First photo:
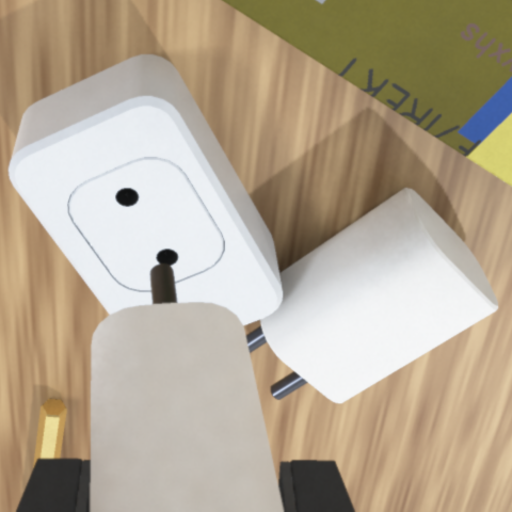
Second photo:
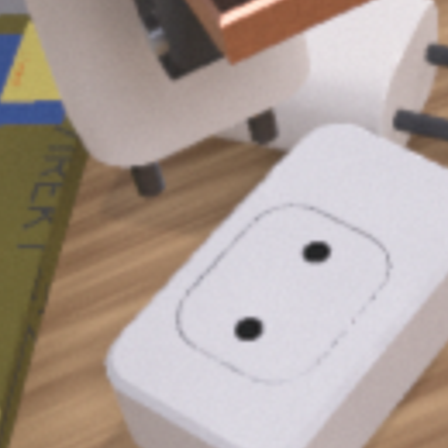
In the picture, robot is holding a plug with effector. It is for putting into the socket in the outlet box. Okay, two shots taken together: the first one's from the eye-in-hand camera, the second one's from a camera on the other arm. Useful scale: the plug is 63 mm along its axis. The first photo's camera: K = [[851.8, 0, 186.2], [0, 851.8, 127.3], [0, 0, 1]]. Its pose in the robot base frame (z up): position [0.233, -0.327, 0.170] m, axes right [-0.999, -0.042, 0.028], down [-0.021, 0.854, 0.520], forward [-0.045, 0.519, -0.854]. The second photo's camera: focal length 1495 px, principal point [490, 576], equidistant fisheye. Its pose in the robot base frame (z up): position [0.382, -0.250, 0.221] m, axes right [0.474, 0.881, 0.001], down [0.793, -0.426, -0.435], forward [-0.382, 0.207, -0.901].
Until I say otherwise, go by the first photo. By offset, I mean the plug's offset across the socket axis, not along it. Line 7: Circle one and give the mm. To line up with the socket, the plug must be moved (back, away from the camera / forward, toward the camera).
Back, away from the camera, 6.9 mm

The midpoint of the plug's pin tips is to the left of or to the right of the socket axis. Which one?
right

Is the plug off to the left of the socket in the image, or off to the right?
It's off to the right.

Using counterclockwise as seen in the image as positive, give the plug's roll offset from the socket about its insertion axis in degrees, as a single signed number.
-27

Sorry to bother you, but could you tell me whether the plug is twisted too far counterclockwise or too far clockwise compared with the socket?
Clockwise

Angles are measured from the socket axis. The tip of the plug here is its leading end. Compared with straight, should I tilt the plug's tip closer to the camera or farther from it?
Closer to the camera.

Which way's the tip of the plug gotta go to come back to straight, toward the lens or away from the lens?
Toward
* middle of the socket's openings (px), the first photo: [147, 228]
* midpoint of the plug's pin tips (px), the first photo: [162, 311]
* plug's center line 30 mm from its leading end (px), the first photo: [175, 445]
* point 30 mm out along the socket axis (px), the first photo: [145, 325]
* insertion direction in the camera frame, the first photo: [-0.03, -0.52, 0.85]
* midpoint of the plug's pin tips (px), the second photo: [208, 162]
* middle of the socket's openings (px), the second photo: [283, 290]
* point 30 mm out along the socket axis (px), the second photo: [261, 173]
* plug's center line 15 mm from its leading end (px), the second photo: [188, 91]
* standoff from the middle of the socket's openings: 33.6 mm
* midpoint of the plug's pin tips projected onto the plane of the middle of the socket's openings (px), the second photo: [239, 294]
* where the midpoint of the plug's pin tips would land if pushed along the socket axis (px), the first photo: [161, 203]
